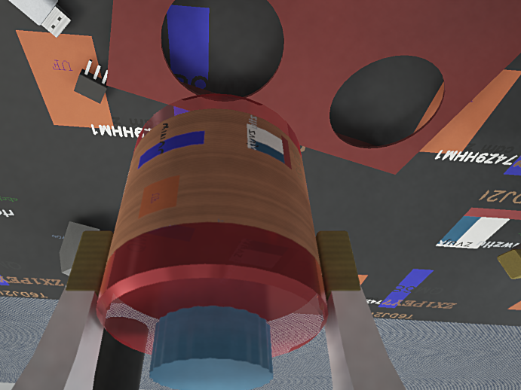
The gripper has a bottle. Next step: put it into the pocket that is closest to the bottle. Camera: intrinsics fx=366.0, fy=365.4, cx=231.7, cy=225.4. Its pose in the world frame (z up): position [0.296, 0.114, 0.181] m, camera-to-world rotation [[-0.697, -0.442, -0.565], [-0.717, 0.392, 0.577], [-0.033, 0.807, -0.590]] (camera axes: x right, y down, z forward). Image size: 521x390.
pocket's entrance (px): (222, 48)
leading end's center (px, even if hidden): (218, 163)
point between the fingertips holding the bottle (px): (215, 242)
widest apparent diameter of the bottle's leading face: 153 px
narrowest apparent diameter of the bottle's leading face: 115 px
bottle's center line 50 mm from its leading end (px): (214, 282)
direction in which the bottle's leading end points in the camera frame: [0.00, -0.79, 0.61]

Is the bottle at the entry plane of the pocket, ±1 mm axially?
no
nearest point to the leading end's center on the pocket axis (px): (211, 163)
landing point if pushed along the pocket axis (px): (227, 48)

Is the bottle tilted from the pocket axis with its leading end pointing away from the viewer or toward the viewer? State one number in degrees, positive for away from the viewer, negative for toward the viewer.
1.5

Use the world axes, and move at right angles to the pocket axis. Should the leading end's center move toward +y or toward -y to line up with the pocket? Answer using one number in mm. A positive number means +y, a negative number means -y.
2

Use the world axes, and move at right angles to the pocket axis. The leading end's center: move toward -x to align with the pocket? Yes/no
no

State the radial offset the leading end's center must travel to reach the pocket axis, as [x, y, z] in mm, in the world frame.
[1.6, 2.1, 0.0]

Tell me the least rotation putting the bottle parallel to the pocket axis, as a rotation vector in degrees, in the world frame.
[-2, 0, 0]

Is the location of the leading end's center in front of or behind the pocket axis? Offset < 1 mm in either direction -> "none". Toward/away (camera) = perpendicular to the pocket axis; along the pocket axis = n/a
none

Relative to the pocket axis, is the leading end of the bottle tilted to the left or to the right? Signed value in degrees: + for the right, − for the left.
-1.8

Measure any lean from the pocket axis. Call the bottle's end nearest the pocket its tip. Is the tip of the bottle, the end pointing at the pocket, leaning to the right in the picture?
No

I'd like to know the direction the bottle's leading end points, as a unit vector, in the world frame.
[0.01, 0.04, -1.00]
